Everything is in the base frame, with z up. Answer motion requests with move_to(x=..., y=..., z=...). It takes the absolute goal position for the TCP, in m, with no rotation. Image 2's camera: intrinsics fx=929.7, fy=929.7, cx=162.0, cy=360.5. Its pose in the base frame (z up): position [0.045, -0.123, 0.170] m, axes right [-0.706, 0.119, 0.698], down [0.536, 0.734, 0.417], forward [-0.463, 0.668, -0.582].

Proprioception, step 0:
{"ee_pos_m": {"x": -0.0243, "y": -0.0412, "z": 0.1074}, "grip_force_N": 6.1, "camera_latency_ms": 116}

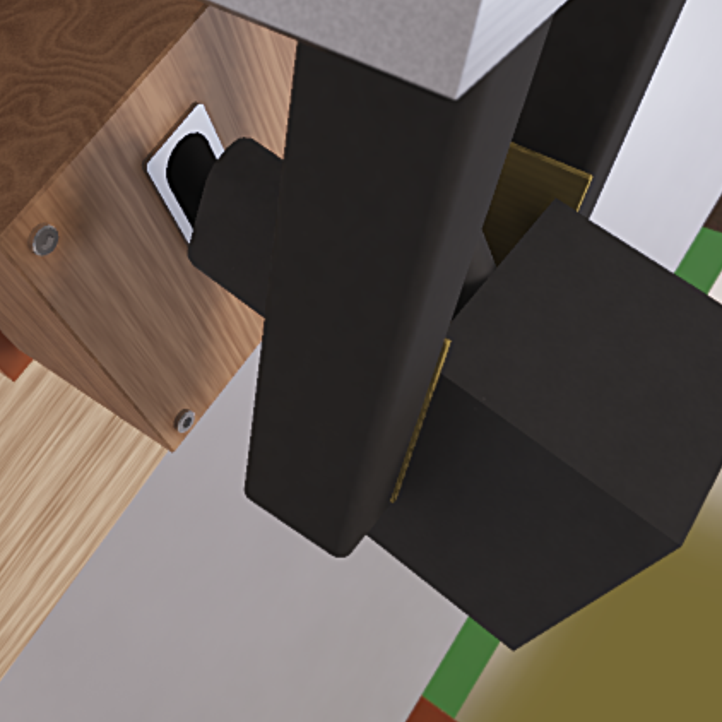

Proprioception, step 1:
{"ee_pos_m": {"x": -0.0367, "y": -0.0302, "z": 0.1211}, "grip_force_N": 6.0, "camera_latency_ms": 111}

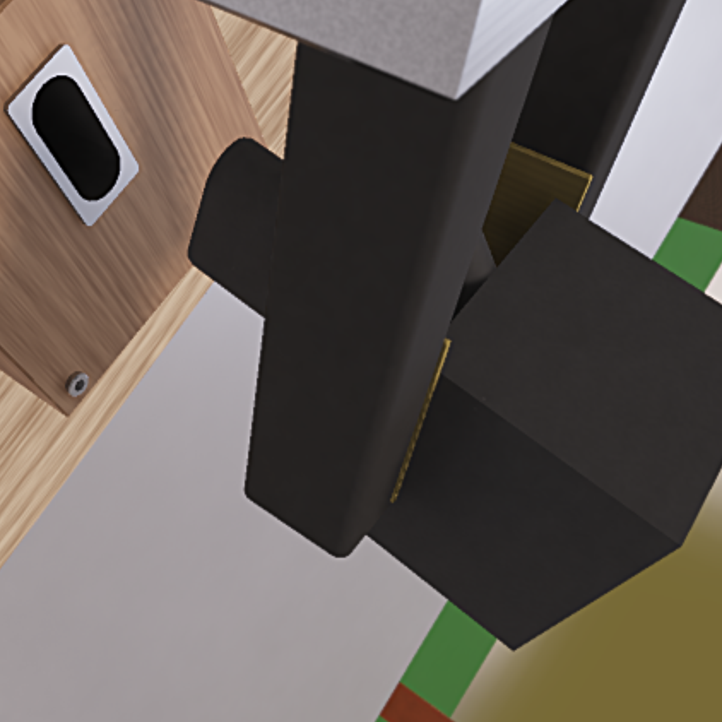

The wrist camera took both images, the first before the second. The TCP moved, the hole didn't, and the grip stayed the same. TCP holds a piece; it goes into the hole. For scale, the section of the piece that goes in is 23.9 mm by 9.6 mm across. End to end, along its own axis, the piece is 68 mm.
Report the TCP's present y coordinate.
-0.0302 m

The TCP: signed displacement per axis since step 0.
{"x": -0.0124, "y": 0.0110, "z": 0.0137}

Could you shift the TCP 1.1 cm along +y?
move_to(x=-0.0367, y=-0.0192, z=0.1211)
